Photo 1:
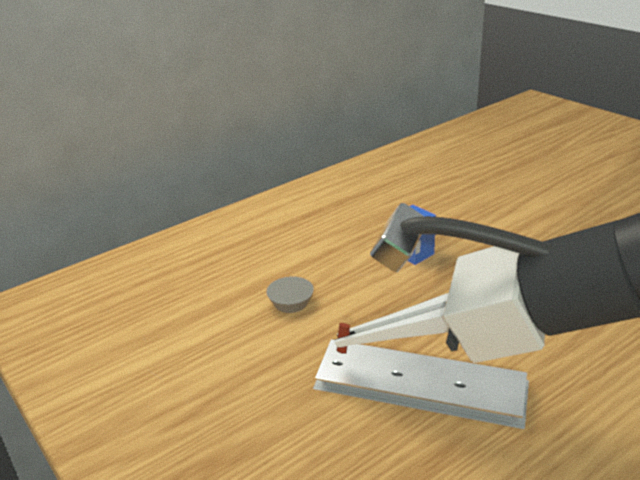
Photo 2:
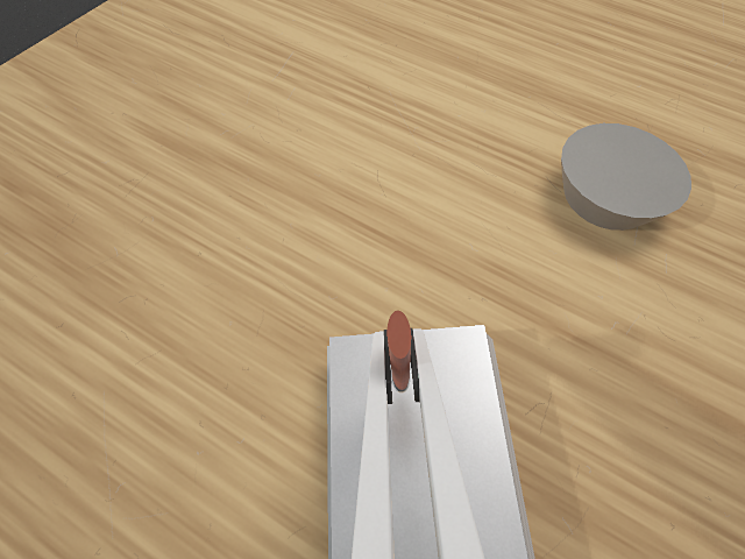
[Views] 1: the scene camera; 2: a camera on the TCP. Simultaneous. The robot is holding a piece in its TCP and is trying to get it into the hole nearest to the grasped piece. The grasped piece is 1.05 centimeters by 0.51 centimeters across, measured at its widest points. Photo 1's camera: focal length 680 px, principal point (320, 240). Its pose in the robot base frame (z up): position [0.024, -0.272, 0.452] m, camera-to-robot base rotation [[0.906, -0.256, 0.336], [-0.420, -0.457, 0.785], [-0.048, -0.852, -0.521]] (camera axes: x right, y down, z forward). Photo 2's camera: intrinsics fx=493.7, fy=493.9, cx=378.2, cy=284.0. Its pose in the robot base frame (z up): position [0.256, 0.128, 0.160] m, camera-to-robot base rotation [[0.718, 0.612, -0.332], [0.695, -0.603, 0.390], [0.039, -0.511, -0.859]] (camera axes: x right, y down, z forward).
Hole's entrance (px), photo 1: (337, 363)
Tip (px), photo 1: (341, 351)
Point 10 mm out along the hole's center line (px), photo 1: (336, 356)
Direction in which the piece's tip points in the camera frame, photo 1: [-0.06, 0.77, 0.63]
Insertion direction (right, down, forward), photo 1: [0.08, 0.80, 0.60]
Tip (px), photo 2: (400, 370)
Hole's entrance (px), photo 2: (400, 374)
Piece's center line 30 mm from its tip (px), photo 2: (399, 341)
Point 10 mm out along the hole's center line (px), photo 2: (399, 363)
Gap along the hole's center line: 16.9 mm
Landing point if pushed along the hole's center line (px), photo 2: (401, 390)
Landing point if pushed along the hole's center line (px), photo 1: (342, 364)
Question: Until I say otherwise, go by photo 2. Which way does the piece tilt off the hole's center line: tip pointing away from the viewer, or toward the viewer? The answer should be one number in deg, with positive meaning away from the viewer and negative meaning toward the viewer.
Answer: 8.3
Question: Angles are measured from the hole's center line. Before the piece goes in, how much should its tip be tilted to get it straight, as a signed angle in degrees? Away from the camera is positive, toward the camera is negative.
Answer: -8.3°
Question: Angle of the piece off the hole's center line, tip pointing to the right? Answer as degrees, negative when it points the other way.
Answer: -0.1
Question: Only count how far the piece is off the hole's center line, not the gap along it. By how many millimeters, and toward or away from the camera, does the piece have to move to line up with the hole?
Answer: 5.0 mm away from the camera.
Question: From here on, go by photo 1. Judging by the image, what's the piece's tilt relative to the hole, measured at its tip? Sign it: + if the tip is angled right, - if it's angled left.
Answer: -7.8°
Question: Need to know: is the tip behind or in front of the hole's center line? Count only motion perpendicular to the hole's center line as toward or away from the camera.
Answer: In front
